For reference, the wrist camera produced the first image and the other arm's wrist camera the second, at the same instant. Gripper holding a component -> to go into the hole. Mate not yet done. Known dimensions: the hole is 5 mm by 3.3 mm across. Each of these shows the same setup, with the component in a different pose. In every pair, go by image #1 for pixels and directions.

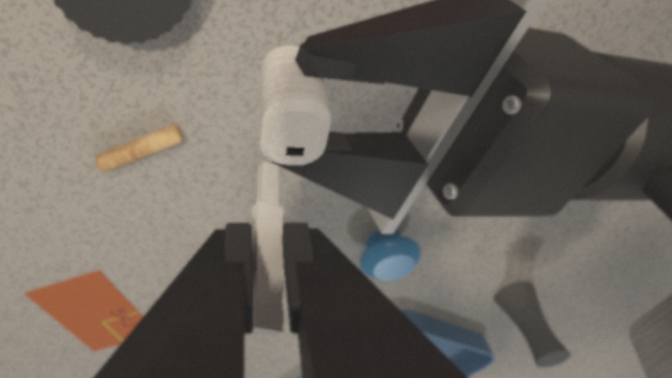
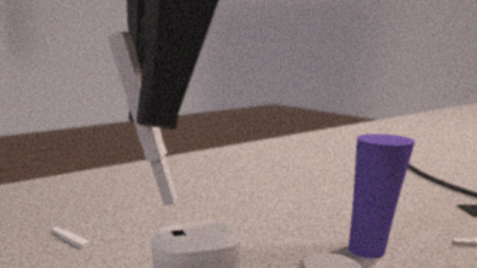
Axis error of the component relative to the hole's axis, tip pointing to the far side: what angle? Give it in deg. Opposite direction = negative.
-14
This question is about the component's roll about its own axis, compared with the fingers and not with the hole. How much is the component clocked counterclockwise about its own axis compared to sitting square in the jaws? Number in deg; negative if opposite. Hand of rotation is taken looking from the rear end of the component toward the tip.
-25
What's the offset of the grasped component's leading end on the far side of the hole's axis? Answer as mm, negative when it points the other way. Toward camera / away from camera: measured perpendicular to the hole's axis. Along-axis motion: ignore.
-1
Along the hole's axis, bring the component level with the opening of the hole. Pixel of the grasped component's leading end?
[267, 150]
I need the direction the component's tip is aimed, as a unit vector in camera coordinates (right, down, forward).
[0.04, -0.83, 0.56]
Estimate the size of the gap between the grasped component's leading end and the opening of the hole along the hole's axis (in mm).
6

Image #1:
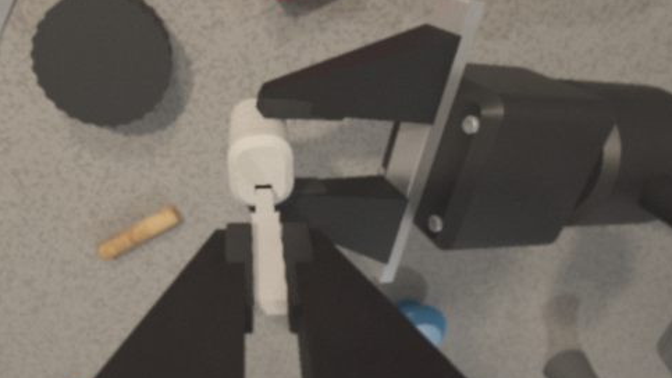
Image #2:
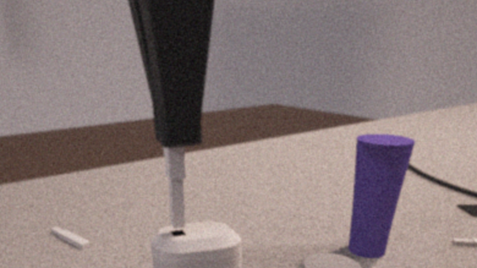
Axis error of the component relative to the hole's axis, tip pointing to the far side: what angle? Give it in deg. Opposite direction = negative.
0
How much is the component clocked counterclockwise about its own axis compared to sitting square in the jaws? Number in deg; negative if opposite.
3
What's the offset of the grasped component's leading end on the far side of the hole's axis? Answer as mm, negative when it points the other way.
0
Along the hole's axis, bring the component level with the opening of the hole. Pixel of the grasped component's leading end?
[263, 189]
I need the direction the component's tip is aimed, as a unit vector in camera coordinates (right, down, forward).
[0.01, -0.49, 0.87]
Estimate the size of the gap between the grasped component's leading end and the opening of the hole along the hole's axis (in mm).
2

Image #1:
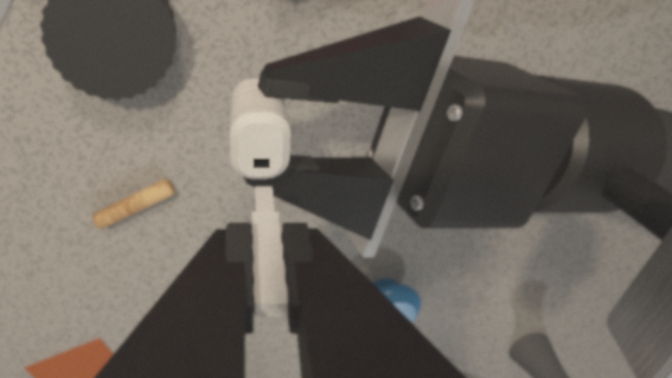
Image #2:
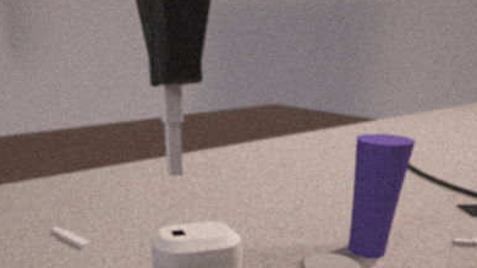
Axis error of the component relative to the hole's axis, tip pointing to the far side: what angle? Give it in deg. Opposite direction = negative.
0
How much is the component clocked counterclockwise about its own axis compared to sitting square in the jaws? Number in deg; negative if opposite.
0
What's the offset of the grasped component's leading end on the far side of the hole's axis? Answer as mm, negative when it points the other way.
0
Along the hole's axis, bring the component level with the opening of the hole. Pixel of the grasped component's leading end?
[261, 163]
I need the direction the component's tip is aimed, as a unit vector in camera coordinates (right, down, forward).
[0.00, -0.52, 0.86]
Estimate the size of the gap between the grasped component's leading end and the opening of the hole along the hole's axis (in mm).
15
